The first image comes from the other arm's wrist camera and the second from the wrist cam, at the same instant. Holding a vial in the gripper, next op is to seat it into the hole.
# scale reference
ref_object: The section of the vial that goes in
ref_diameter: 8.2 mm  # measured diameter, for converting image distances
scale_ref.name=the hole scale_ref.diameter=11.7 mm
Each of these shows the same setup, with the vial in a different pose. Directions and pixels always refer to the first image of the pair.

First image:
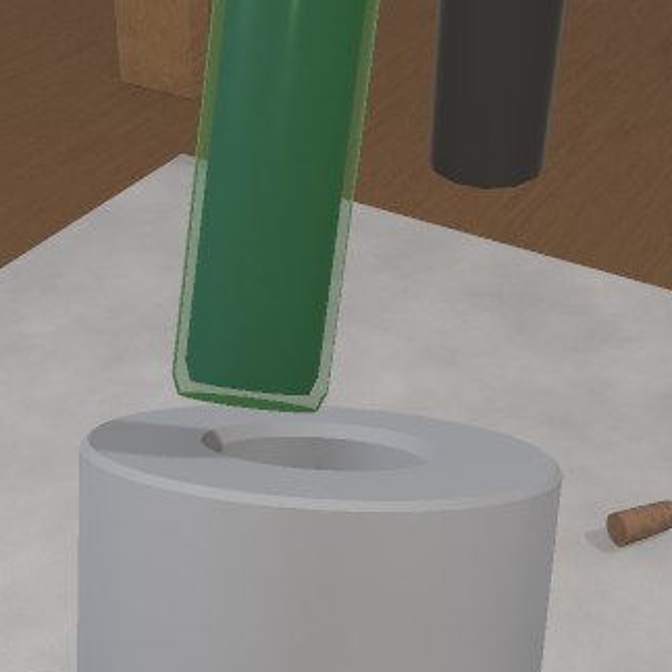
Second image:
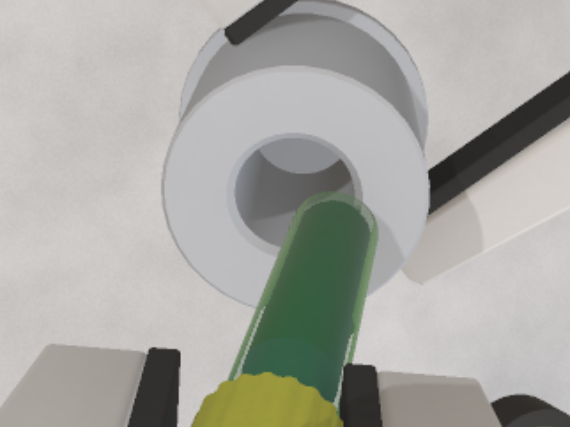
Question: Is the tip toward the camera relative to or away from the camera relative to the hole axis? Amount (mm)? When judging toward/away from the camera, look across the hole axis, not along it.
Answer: 2 mm toward
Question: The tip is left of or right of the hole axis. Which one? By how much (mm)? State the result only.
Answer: 4 mm left
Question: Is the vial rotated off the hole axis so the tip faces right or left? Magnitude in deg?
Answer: 4.1 deg left
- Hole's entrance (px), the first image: (321, 444)

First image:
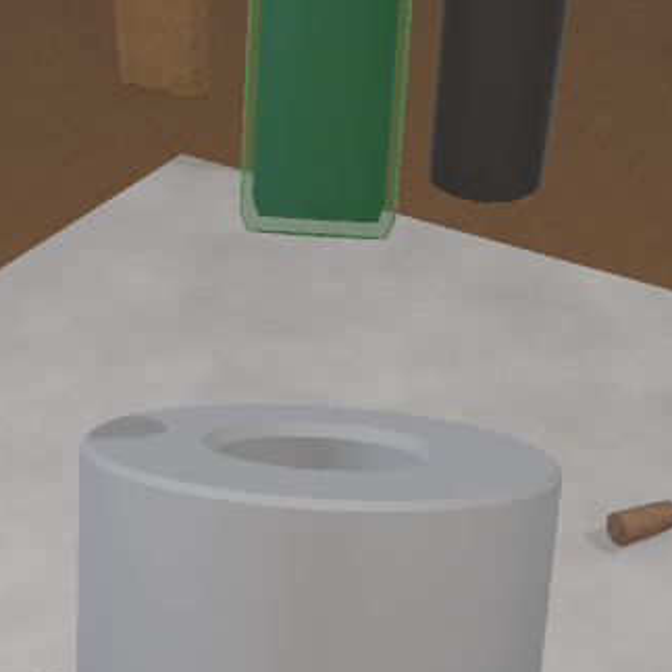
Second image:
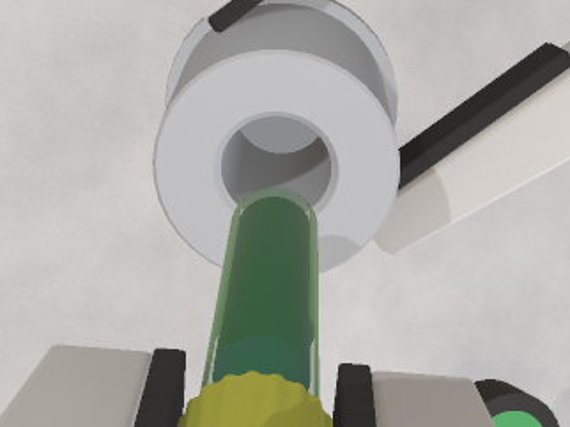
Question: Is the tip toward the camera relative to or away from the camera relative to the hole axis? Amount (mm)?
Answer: 0 mm
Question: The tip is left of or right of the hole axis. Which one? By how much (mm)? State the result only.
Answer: 1 mm left
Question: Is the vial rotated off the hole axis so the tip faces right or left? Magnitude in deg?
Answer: 0.1 deg left
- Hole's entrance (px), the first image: (321, 444)

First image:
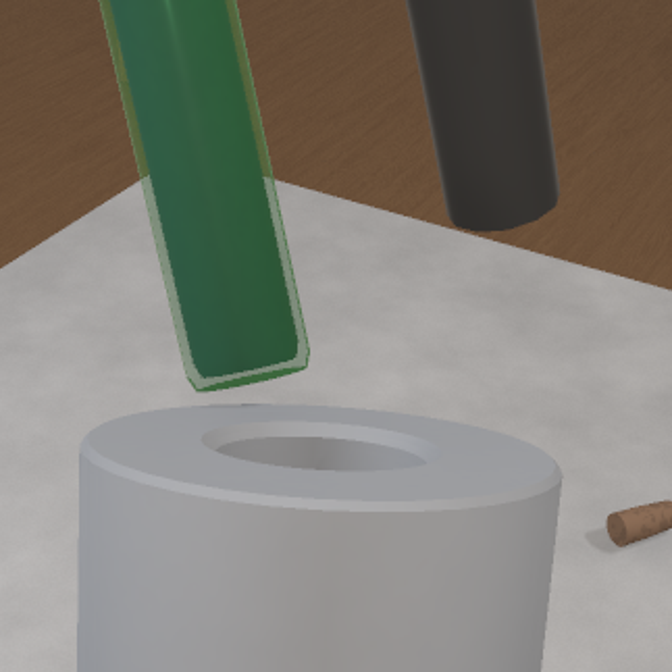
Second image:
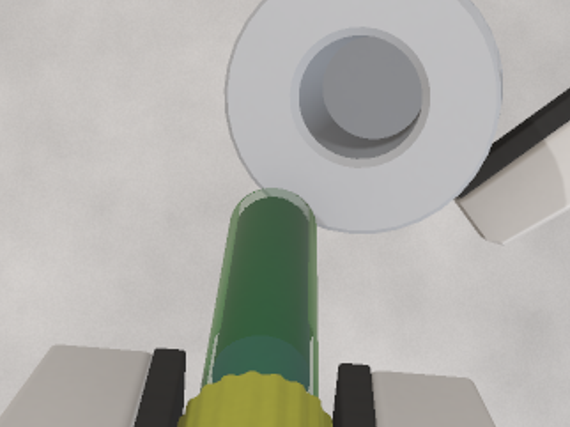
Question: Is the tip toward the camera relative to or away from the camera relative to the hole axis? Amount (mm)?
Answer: 14 mm away
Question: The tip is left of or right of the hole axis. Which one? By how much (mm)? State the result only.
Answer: 4 mm left
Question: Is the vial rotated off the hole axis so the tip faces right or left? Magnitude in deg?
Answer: 15.3 deg right
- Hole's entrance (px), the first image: (321, 444)

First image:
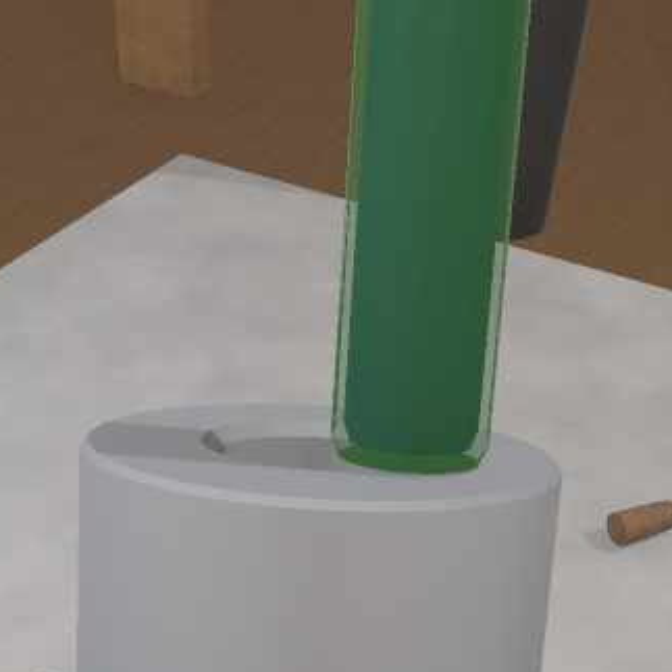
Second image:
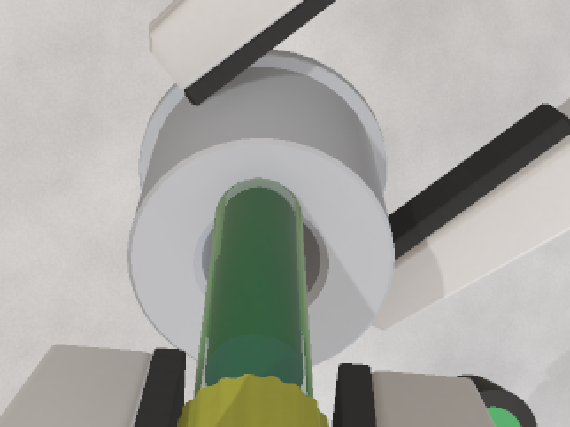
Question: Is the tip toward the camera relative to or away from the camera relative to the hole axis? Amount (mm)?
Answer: 3 mm toward
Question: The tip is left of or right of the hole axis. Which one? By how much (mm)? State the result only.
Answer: 5 mm right
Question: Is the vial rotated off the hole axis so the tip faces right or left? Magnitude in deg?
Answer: 0.0 deg
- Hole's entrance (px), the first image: (321, 444)

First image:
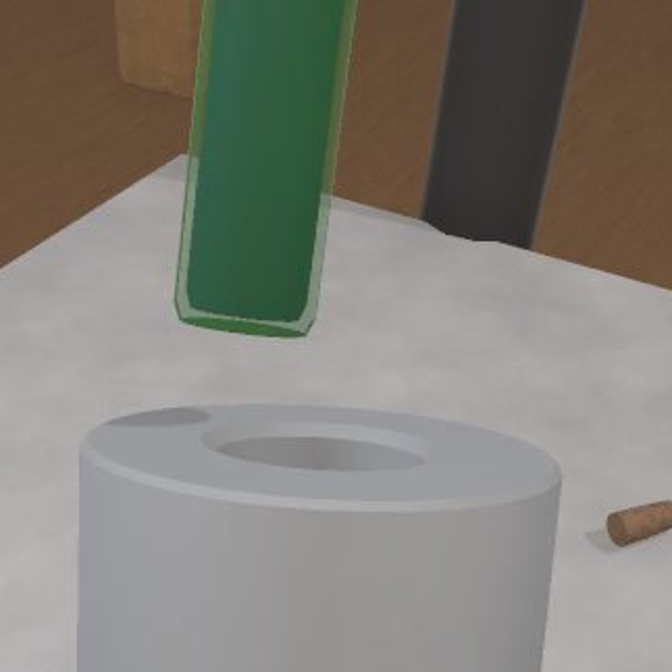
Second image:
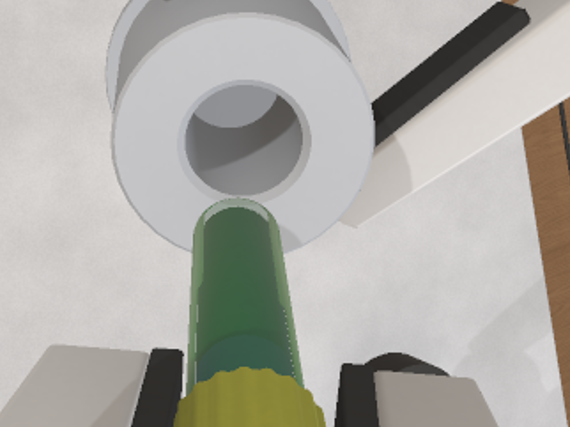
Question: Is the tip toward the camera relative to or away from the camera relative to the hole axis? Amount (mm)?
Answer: 5 mm away
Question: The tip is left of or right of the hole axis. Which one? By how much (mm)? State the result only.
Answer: 5 mm left
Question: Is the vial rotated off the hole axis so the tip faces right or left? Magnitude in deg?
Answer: 4.0 deg left
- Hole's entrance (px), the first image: (321, 444)
